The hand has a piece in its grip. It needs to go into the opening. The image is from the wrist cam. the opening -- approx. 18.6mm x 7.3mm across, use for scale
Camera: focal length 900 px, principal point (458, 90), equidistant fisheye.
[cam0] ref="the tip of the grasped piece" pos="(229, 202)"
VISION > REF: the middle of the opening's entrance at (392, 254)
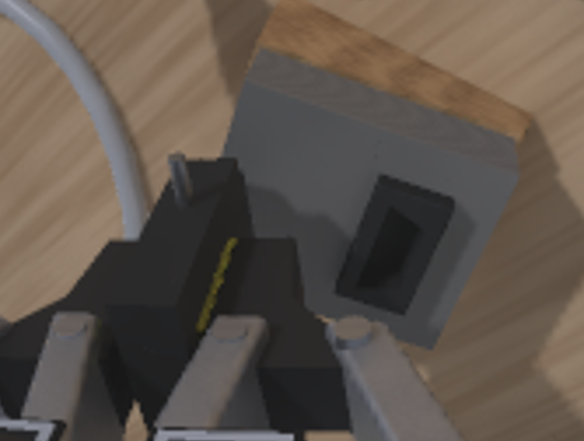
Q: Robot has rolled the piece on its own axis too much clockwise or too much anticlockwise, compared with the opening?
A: anticlockwise
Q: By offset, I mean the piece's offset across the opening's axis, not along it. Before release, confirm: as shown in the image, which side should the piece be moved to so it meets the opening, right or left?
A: Right
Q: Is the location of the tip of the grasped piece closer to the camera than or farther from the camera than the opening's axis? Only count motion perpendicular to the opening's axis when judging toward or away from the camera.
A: closer
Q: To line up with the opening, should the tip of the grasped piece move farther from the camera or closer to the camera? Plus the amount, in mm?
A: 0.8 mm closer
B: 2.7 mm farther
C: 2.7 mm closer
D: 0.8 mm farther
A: B
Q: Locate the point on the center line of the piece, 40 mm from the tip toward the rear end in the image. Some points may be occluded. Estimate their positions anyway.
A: (168, 362)
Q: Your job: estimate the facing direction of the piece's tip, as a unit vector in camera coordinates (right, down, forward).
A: [-0.01, -0.42, 0.91]
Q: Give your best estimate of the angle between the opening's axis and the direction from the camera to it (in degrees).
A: 35 degrees
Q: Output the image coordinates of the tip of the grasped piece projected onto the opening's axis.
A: (391, 256)
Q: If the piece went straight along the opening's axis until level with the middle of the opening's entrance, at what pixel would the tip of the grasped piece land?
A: (230, 201)
